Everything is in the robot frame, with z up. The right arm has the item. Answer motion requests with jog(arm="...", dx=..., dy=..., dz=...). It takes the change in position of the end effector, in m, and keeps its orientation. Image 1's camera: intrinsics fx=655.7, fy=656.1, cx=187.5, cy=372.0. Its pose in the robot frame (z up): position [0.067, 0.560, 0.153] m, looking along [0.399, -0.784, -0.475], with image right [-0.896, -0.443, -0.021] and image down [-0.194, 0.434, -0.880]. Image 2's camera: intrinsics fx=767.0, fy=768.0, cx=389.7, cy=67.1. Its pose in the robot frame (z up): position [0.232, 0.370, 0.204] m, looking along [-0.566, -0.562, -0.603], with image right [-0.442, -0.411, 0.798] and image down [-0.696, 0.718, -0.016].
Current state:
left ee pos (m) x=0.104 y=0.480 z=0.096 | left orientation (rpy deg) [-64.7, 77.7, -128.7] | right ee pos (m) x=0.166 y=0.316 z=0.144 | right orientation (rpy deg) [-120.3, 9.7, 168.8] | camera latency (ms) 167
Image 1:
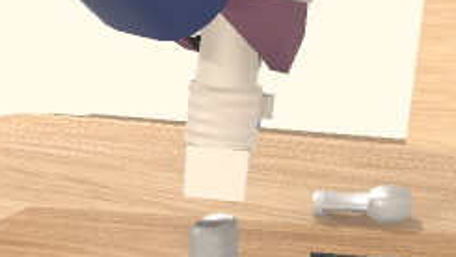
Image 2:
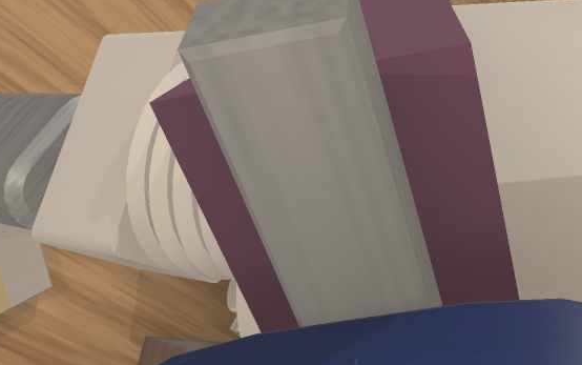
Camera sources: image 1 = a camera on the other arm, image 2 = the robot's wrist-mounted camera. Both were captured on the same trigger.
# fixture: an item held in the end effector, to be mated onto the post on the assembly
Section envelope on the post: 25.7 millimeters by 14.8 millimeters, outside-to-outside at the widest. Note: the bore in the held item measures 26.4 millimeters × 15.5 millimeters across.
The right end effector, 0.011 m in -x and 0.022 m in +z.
jog(arm="right", dx=-0.011, dy=0.000, dz=0.022)
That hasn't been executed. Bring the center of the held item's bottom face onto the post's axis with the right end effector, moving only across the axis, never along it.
jog(arm="right", dx=0.000, dy=0.002, dz=0.000)
